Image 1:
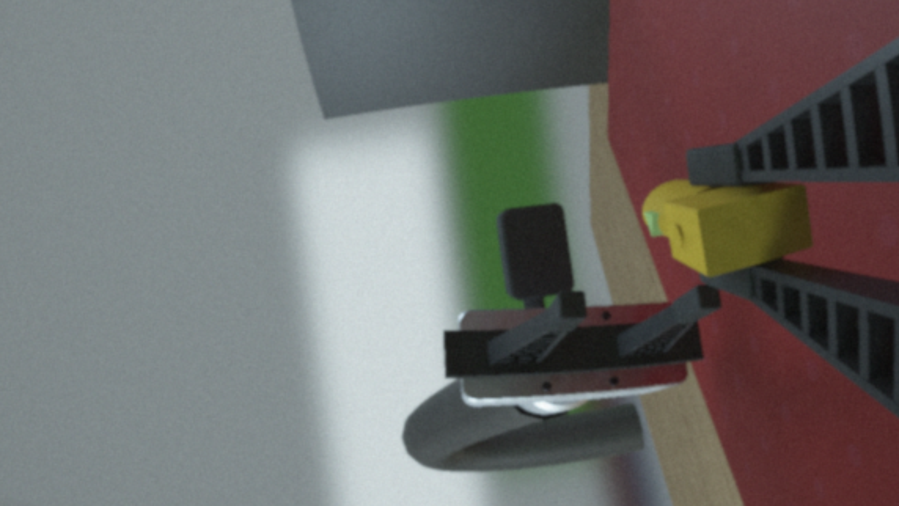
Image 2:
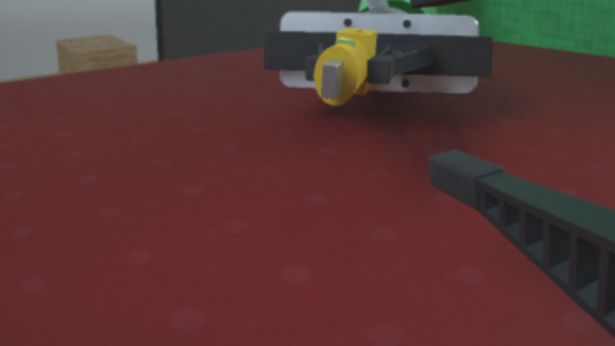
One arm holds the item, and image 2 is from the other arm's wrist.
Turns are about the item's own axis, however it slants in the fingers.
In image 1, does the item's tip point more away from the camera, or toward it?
away
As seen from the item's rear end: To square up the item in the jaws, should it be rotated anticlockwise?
no
